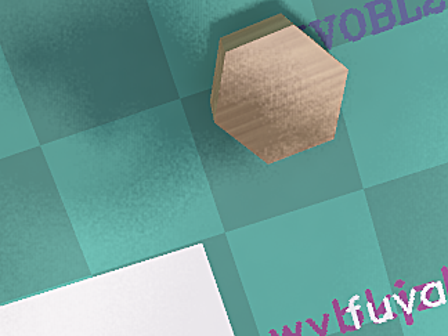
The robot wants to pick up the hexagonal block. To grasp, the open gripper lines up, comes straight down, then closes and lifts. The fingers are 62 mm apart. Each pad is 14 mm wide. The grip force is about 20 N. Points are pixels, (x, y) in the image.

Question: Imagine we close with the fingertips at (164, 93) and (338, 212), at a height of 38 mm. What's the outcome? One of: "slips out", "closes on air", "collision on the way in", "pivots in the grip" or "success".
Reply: closes on air
